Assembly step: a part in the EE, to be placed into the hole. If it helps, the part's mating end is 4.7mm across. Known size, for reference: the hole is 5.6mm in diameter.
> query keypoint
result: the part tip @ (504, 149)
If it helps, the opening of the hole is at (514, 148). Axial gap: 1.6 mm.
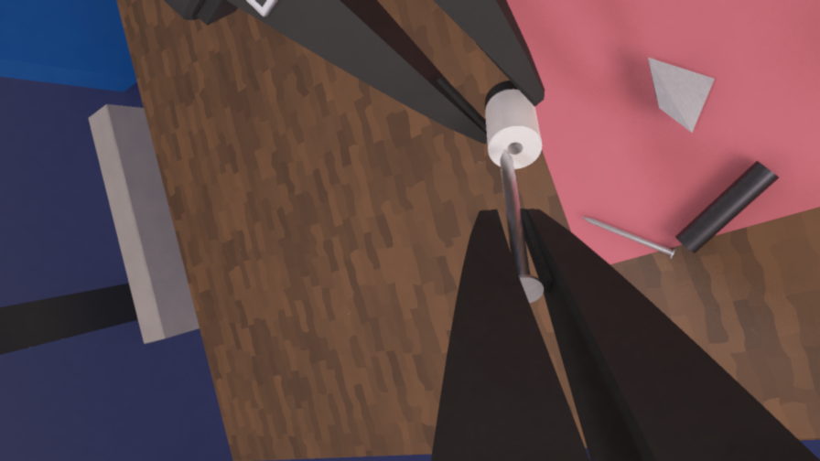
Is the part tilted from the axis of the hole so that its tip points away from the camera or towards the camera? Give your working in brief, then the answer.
Tip at (504, 149)
50 mm back along its center line: (517, 240)
If it were straight, that would be at (515, 250)
The difference has a component of 9.3 px towards the camera
At about 2.28 px/mm, that's 9.3 / 2.28 = 4.1 mm
Its tail end leans asin(4.1 / 50) = 5° that way, so its tip points away from the camera
So: away
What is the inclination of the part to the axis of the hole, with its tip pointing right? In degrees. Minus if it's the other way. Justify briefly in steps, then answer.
Tip at (504, 149)
50 mm back along its center line: (517, 240)
If it were straight, that would be at (515, 250)
The difference has a component of 2.5 px right
At about 3.41 px/mm, that's 2.5 / 3.41 = 0.7 mm
Its tail end leans asin(0.7 / 50) = 1° that way, so its tip points left
So: -1
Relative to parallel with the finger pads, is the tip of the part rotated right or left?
right
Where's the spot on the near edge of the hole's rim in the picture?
(514, 142)
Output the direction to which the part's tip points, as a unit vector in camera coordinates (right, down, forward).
[0.06, -0.65, 0.76]
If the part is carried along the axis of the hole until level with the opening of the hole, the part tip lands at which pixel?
(504, 147)
